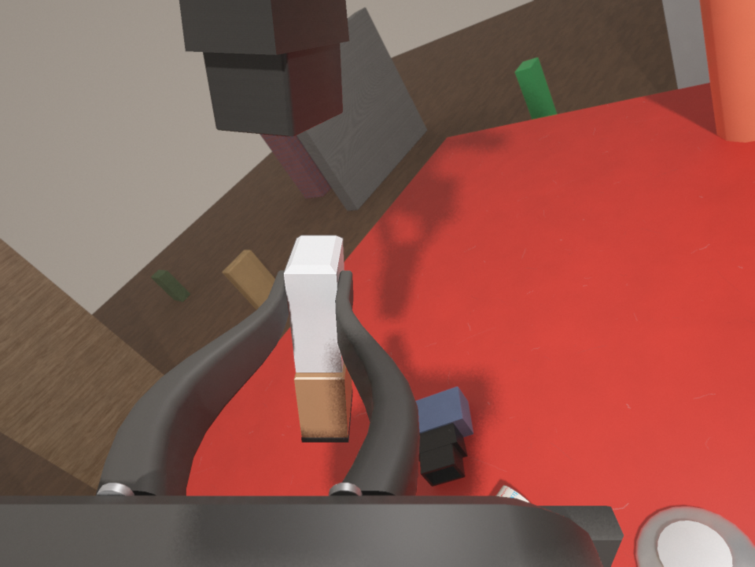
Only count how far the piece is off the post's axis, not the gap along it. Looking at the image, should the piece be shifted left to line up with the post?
No
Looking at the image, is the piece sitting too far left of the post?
Yes
